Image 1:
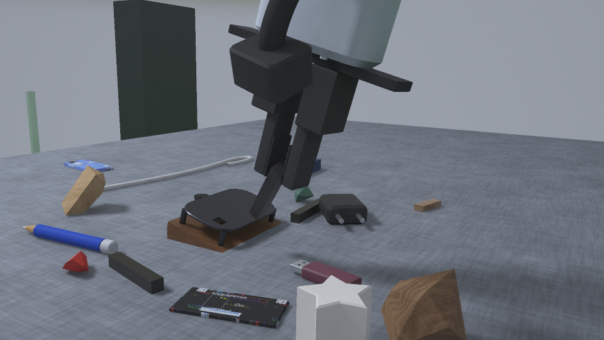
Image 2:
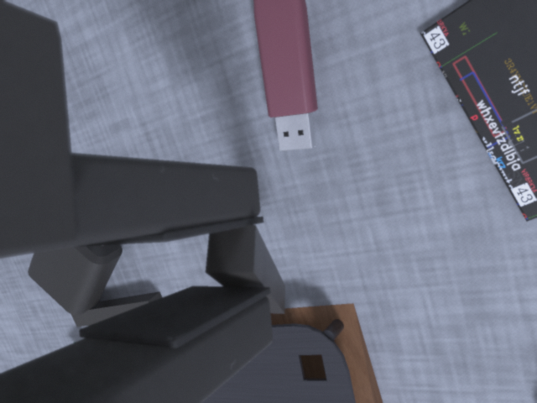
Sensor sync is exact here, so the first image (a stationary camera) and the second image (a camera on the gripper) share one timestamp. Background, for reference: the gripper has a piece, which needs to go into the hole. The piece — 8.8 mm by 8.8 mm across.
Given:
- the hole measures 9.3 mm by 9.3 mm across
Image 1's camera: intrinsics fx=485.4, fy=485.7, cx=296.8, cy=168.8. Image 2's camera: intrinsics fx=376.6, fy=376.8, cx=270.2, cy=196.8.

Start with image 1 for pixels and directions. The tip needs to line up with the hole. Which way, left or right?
left

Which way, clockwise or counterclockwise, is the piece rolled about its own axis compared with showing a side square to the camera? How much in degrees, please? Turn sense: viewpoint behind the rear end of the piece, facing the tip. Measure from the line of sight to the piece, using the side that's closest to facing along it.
Hard to tell from this view: somewhere between 53° clockwise and 12° clockwise. A closer look or another angle would help.

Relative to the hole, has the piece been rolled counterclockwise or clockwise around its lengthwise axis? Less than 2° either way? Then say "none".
clockwise

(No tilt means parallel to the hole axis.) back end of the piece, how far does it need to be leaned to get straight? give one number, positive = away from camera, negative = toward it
+31°

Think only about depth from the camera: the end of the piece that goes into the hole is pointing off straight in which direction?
Away from the camera

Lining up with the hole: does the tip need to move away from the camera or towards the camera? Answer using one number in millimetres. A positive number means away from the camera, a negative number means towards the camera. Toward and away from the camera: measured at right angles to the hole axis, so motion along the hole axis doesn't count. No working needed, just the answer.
17

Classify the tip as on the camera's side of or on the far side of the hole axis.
camera's side

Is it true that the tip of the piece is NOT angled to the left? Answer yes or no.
no

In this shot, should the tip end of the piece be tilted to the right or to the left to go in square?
It should be tilted to the right.
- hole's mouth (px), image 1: (220, 220)
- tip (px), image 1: (256, 213)
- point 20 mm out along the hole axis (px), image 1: (225, 198)
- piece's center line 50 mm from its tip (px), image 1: (276, 176)
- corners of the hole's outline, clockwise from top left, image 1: (212, 219), (219, 216), (228, 221), (221, 224)
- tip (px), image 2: (271, 299)
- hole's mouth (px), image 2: (312, 367)
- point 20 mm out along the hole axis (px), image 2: (290, 395)
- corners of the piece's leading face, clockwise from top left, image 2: (258, 285), (285, 285), (284, 313), (257, 313)
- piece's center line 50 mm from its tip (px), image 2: (240, 260)
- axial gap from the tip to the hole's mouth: 21 mm
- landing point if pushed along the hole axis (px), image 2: (296, 283)
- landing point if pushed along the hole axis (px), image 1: (250, 237)
